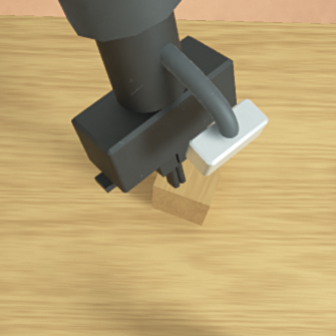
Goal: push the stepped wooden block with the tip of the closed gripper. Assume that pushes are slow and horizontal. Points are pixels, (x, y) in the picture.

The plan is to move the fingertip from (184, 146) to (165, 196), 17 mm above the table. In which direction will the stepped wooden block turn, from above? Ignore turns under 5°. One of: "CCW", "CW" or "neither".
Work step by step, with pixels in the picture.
In the picture, it goes mostly down.
The center of mass is at (186, 185).
The push's line passes left of the center of mass.
Pushing down, left of the center of mass, turns it counterclockwise.
Answer: CCW
